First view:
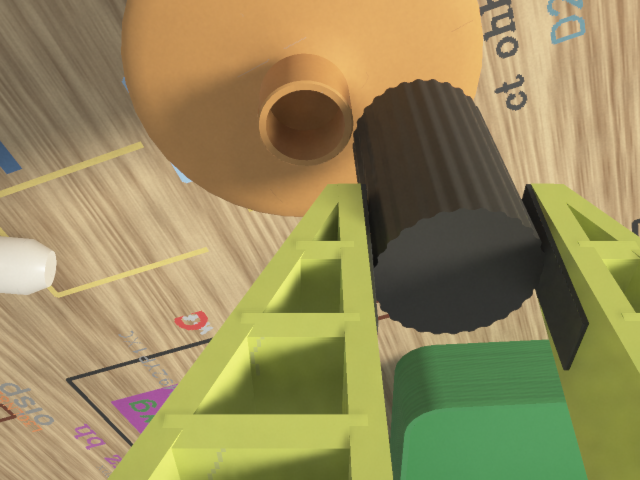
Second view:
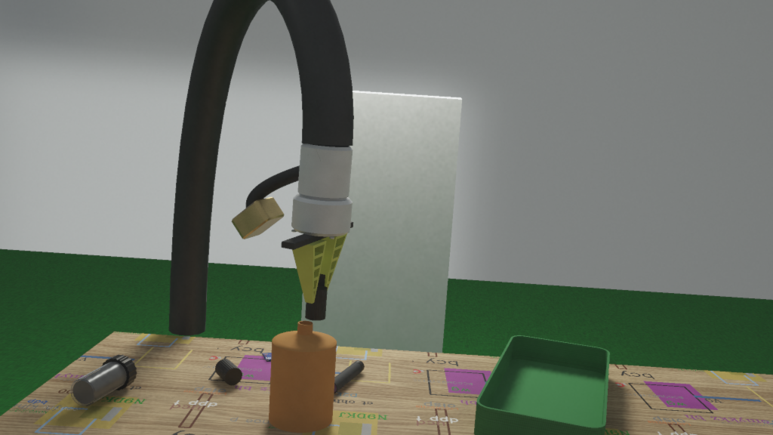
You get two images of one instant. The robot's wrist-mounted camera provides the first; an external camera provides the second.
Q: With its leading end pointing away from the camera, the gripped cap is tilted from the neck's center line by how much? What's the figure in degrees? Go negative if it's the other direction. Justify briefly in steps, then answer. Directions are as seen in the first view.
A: Leading end at [417, 139]
30 mm back along its center line: [455, 269]
If it were straight, that would be at [456, 266]
The difference has a component of 2.9 px further from the camera
At about 6.13 px/mm, that's 2.9 / 6.13 = 0.5 mm
Its rear end leans asin(0.5 / 30) = 1° that way, so its leading end points nearer to the camera
Answer: -1

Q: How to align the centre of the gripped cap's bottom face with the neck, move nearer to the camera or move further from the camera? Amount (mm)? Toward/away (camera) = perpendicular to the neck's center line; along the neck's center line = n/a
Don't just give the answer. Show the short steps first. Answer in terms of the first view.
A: The first view: leading end at [417, 139], neck at [305, 126]
The second view: leading end at [315, 317], neck at [305, 322]
Let g be the gap along the axis, d the offset away from the first view's camera, and s the offset to the right in the first view
s ≈ 16.8 mm
In the first view it looks 2.5 mm out along the axis: 0.48 g + 0.86 d - 0.15 s = 2.5
In the second view it looks 5.4 mm out along the axis: 0.96 g - 0.08 d + 0.28 s = 5.4
Solving: g = 1.2 mm, d = 5.2 mm
Answer: 5.2 mm nearer
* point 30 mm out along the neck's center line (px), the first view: [309, 250]
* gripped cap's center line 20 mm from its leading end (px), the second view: [316, 298]
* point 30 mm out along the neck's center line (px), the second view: [306, 293]
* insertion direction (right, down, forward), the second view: [-0.07, 0.99, 0.14]
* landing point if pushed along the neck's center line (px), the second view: [315, 318]
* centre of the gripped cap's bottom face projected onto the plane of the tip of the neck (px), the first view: [416, 135]
